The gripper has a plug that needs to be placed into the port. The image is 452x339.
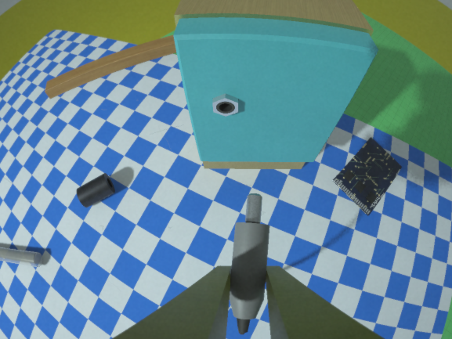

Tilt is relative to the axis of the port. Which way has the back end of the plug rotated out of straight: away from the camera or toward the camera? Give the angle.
Away from the camera, 7°

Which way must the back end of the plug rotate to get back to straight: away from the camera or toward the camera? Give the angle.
Toward the camera, 7°

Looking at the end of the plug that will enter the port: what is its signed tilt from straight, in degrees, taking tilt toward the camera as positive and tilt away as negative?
7°

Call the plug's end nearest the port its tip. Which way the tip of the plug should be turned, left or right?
It should be turned to the left.

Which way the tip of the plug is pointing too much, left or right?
It points too much to the right.

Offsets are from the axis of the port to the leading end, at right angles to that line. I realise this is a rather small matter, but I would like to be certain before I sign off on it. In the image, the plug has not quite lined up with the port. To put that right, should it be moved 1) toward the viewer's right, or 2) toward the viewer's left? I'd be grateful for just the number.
2

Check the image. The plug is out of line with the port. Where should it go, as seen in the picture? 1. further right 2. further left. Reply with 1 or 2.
2
